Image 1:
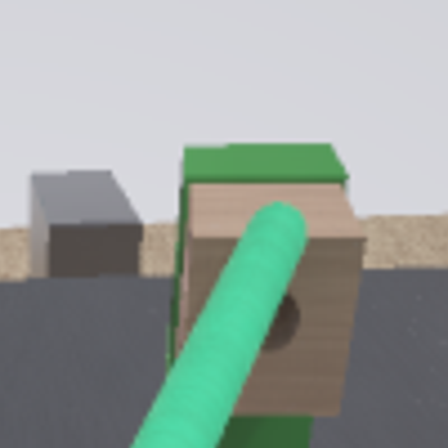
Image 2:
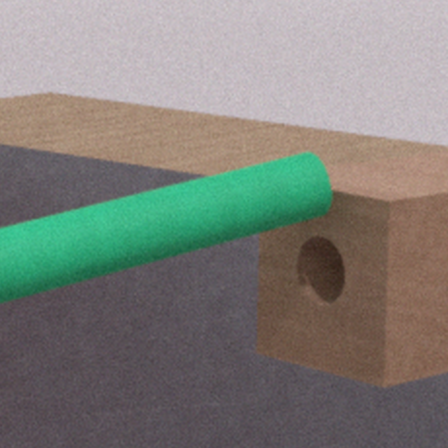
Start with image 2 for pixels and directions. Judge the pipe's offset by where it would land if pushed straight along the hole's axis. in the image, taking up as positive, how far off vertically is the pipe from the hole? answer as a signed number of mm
+10.0 mm
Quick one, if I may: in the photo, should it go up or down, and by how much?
Down, 10.0 mm
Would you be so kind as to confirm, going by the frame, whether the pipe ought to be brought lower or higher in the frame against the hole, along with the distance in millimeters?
Lower, 10.0 mm
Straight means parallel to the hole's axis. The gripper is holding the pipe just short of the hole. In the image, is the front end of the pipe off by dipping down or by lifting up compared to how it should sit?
up
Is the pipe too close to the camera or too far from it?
Too close
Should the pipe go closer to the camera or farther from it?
Farther
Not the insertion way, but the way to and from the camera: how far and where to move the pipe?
2.3 mm farther from the camera
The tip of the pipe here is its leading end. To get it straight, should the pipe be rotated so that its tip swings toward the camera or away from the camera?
Away from the camera
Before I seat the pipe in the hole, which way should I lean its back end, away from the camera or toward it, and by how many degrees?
Toward the camera, by 14 degrees.
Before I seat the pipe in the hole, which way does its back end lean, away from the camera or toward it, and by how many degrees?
Away from the camera, by 14 degrees.
